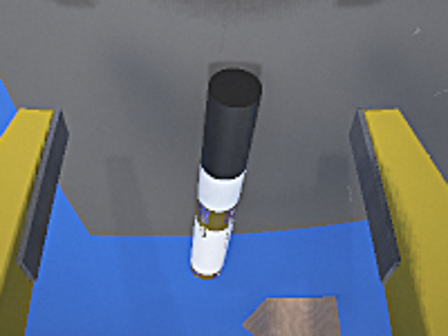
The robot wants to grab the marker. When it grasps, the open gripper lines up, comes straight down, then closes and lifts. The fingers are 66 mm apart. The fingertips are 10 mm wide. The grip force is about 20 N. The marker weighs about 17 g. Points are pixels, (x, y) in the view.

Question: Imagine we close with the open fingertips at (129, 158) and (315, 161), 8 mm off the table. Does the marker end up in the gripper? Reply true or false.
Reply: true
